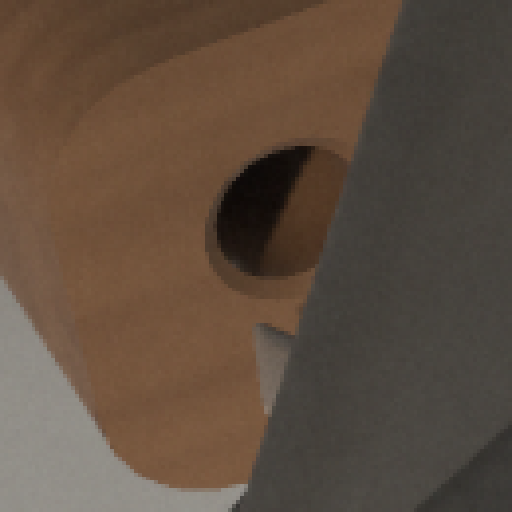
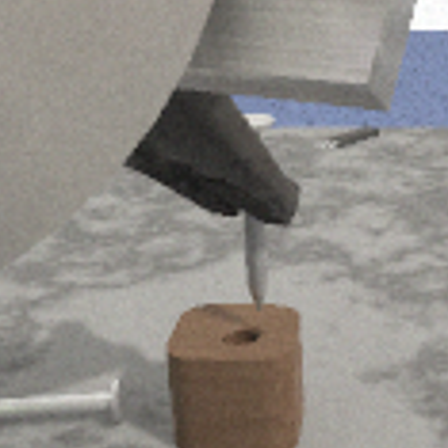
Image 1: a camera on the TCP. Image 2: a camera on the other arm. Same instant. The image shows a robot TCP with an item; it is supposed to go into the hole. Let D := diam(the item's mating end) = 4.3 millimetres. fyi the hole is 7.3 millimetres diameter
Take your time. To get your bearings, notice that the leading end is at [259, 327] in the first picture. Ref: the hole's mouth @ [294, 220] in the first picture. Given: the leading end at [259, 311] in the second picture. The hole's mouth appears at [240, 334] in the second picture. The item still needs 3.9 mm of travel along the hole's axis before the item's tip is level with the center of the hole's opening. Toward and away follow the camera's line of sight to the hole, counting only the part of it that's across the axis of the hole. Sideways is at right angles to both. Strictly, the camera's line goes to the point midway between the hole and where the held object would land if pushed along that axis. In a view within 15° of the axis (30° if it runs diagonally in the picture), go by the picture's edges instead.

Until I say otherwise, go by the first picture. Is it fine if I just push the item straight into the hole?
Not yet. Shift the item 4.5 mm right and 1.2 mm towards the camera. Then slide it straight in.
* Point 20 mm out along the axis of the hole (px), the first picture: [469, 415]
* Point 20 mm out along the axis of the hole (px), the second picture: [234, 243]
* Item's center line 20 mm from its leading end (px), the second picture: [254, 220]
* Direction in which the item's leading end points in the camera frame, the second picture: [0.05, 0.95, 0.32]
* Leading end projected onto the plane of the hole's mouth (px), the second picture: [260, 328]
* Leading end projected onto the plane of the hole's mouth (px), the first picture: [230, 292]
